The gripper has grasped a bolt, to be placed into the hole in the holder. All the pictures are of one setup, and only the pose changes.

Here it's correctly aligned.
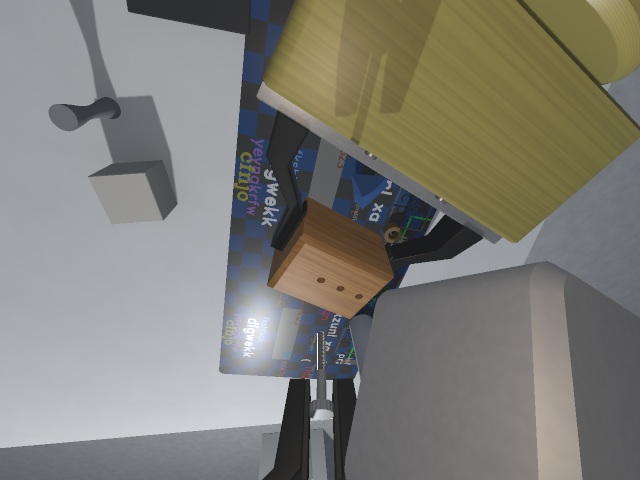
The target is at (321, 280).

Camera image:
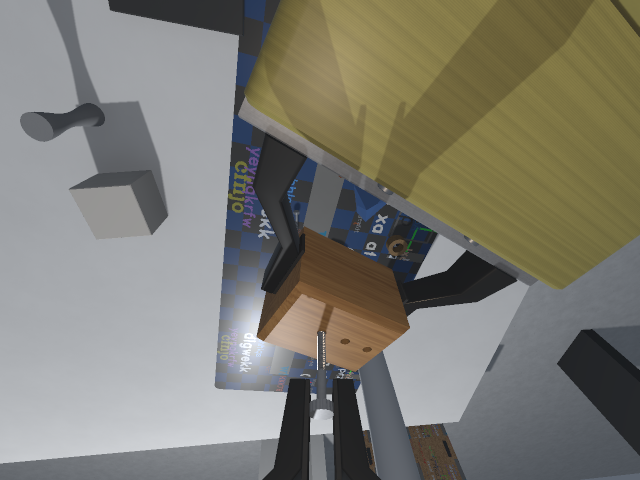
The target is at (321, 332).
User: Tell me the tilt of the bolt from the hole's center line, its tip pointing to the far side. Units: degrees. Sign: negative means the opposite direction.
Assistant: 0
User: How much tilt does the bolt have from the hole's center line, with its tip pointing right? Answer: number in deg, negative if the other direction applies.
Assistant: 0
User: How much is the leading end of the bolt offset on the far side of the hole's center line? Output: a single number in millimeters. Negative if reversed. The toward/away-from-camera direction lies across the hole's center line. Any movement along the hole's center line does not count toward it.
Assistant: 0.0
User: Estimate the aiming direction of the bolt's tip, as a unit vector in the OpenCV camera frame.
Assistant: [0.00, -0.58, 0.81]
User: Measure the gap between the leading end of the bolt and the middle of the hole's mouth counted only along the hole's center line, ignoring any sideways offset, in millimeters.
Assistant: 0.2 mm

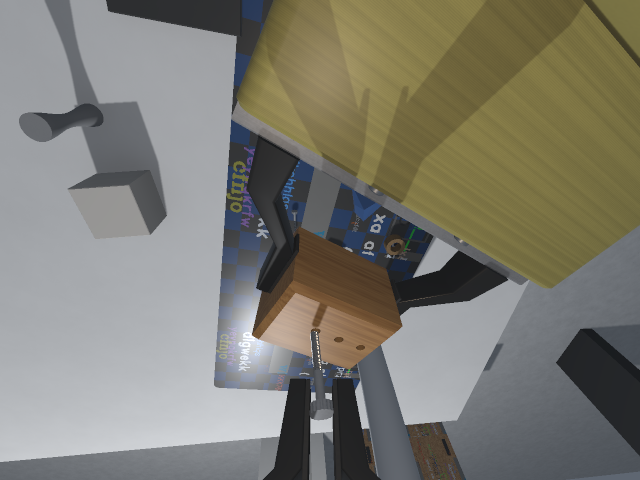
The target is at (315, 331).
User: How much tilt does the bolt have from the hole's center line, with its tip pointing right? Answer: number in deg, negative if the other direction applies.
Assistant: -6
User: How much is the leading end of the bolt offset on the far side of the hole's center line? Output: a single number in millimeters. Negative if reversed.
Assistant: -1.2
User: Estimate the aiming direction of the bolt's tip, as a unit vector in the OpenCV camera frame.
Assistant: [-0.10, -0.59, 0.80]
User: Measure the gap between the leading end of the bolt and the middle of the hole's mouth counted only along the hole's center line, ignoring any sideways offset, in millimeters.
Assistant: 1.7 mm

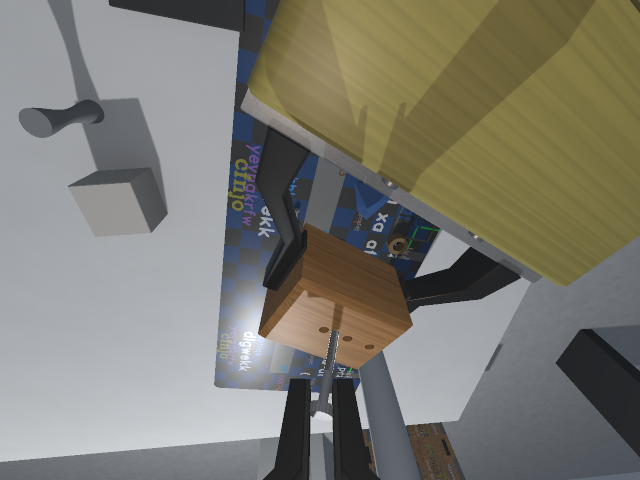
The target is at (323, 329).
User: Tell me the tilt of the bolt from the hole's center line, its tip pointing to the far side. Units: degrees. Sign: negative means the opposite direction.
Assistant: -4
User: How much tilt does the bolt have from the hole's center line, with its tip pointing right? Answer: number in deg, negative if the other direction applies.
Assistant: 12
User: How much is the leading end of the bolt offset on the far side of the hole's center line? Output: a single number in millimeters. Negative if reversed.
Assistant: 0.2
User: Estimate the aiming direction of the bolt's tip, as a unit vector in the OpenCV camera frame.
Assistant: [0.20, -0.64, 0.74]
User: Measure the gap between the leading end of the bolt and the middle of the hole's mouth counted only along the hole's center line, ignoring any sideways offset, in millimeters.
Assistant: 0.8 mm

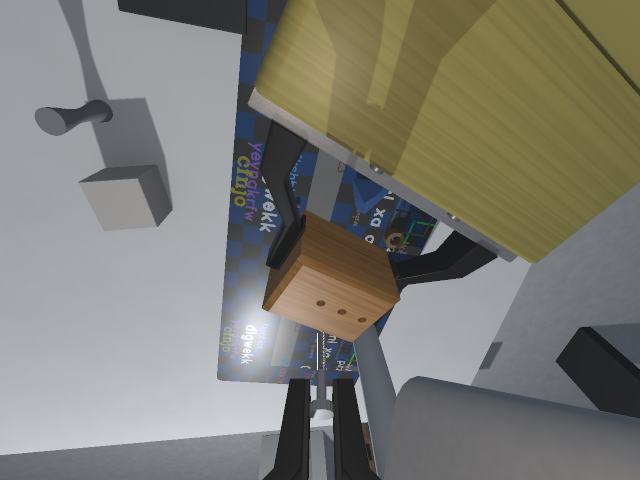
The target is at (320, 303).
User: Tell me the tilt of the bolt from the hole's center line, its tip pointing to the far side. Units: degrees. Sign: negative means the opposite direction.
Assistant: 0
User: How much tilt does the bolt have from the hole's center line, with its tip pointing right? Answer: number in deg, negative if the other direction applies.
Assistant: 0
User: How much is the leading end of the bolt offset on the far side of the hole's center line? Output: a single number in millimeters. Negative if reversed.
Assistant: 0.0
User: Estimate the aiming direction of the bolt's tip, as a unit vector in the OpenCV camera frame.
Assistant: [0.00, -0.59, 0.81]
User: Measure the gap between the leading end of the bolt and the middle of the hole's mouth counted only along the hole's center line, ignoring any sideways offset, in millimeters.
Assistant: 13.7 mm

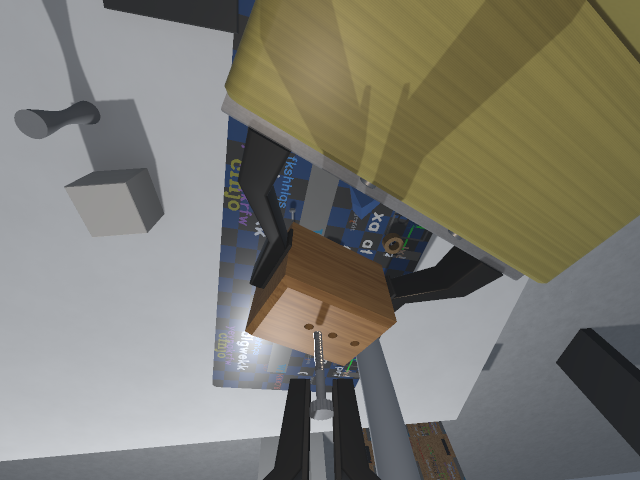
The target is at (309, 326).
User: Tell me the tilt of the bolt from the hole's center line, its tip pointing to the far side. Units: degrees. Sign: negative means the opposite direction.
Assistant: 0
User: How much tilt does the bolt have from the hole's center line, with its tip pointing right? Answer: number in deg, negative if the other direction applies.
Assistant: -3
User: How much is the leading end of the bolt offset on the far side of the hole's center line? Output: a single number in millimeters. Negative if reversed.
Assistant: 0.7
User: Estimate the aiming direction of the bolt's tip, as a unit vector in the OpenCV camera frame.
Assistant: [-0.05, -0.59, 0.80]
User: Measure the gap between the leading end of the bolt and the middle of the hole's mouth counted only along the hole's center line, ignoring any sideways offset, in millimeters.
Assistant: 2.1 mm

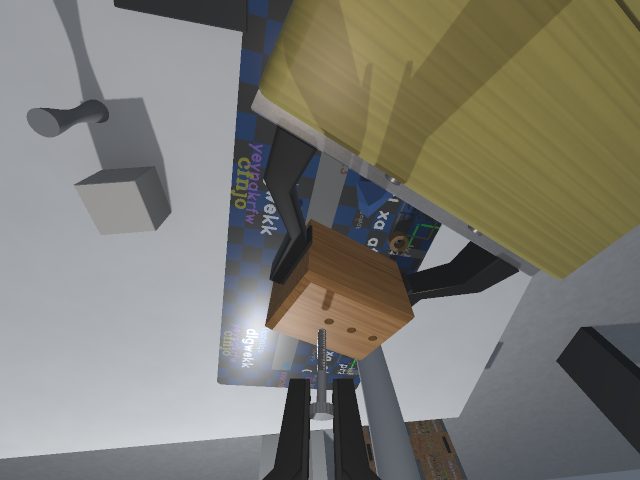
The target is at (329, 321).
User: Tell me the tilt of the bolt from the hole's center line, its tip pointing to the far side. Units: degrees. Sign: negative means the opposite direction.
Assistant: -6
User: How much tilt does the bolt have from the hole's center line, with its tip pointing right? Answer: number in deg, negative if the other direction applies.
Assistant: 1
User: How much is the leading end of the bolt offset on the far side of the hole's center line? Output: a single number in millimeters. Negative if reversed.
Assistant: -1.1
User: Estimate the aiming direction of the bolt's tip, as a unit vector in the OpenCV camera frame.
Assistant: [0.01, -0.67, 0.74]
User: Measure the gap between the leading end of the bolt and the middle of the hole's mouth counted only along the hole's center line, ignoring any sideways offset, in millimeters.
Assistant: 4.7 mm

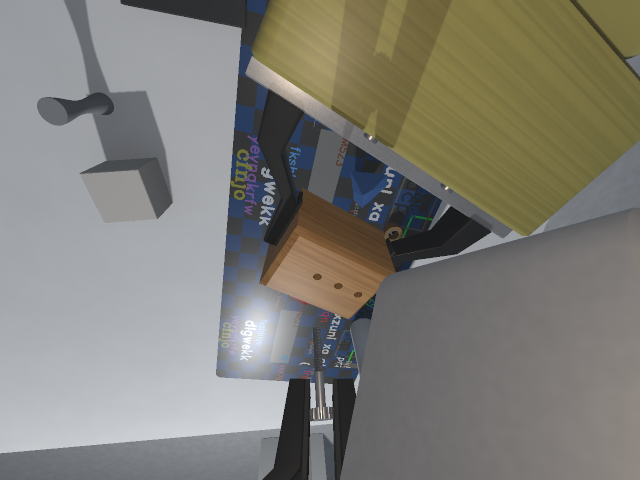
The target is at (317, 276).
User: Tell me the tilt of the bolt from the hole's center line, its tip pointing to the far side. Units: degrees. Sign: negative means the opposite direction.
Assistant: -17
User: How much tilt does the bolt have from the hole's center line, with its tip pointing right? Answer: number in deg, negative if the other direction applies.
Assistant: -4
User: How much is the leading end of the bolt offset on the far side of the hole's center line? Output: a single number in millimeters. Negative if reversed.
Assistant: 2.4
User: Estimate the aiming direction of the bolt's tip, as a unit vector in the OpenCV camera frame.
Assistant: [-0.07, -0.79, 0.61]
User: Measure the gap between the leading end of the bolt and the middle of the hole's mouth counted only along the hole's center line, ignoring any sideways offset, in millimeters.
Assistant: 22.8 mm
